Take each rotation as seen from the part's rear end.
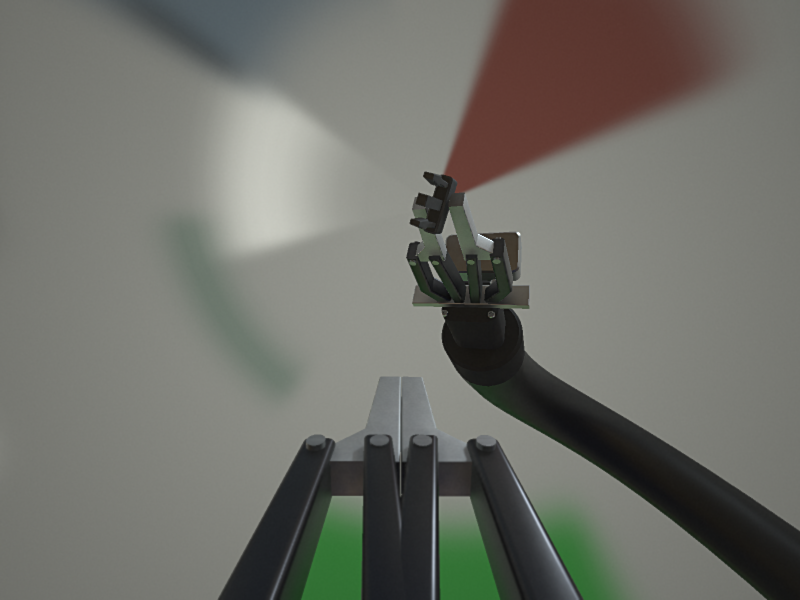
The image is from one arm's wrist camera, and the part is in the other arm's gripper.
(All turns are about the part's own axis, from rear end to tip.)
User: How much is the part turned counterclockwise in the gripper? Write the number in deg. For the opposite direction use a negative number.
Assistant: +20
